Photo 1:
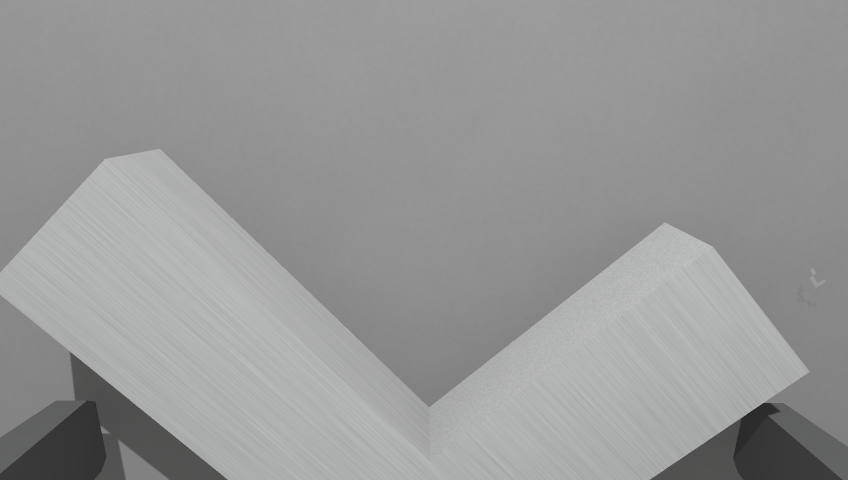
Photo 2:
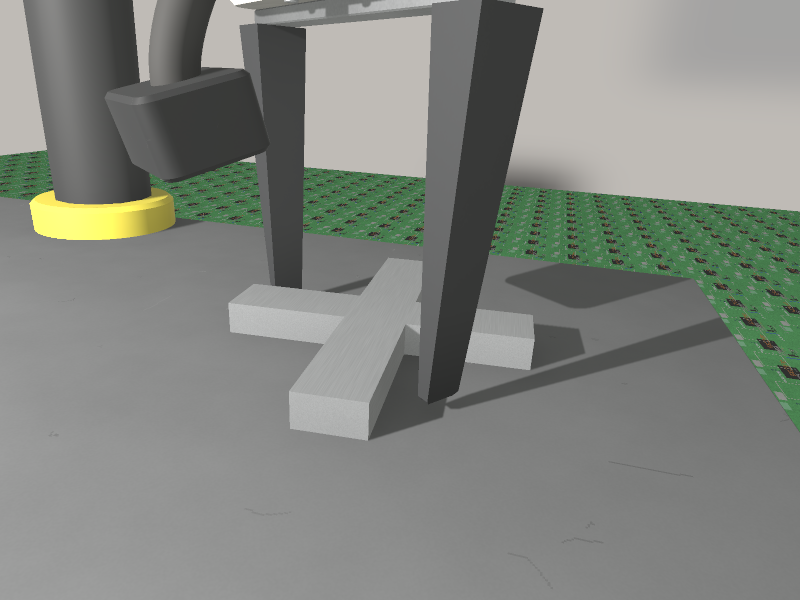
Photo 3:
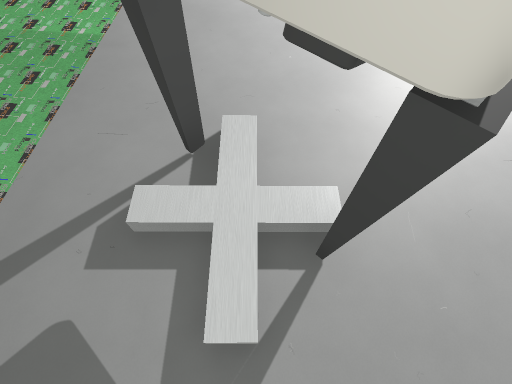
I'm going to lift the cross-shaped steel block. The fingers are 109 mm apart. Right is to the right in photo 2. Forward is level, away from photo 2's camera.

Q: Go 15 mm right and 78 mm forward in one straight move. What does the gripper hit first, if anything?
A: The cross-shaped steel block
